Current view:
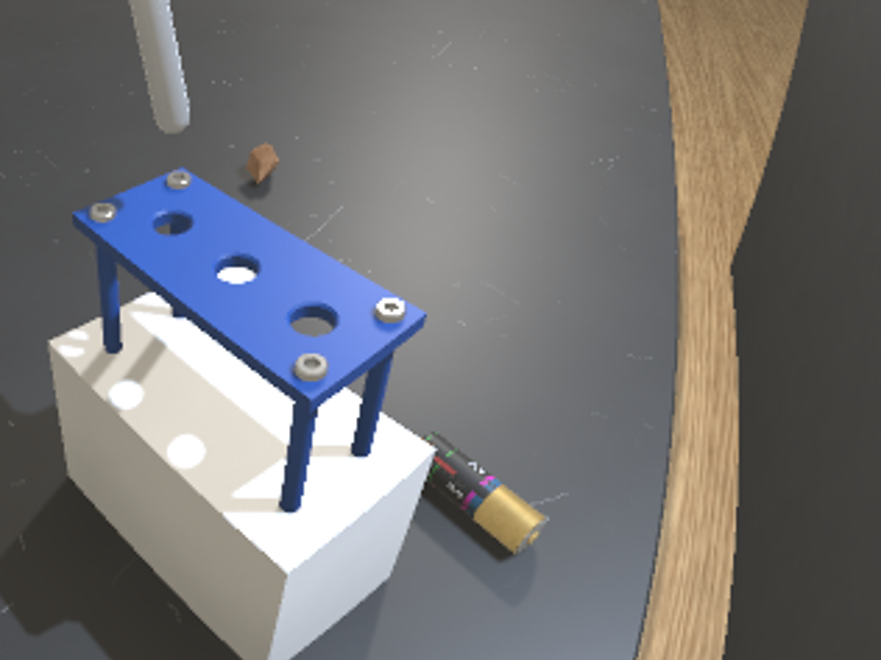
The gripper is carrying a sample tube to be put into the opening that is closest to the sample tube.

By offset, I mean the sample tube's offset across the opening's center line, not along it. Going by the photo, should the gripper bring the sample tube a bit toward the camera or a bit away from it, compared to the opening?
A bit toward the camera, 5 mm.
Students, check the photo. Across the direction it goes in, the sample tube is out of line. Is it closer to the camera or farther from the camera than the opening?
Farther
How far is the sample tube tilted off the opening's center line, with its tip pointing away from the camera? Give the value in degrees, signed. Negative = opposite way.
3
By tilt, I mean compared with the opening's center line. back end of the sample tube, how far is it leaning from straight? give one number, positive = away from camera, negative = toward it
-3°
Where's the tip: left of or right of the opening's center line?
right
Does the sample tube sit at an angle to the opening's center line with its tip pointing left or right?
right
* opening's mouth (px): (171, 222)
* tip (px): (175, 130)
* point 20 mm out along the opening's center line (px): (169, 149)
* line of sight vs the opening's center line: 55 deg
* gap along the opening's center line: 22 mm
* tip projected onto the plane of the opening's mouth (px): (177, 210)
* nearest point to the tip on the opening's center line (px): (169, 140)
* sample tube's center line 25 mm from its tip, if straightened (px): (173, 29)
